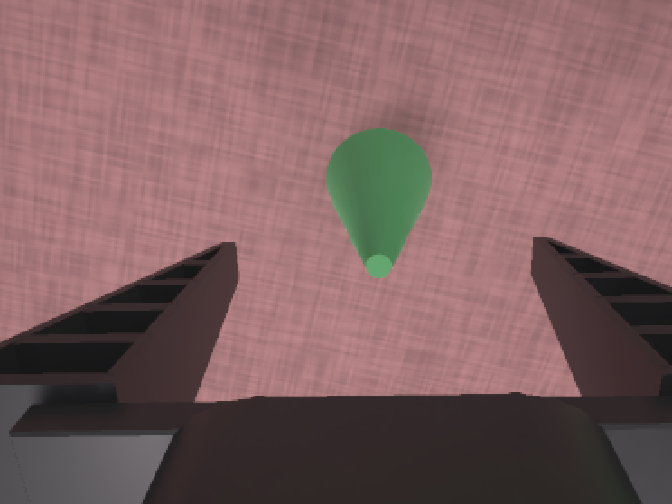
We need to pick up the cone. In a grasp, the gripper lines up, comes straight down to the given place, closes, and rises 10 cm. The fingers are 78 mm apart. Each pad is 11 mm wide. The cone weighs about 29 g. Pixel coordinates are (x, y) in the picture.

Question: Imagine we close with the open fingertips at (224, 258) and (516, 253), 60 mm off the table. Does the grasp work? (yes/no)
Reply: yes
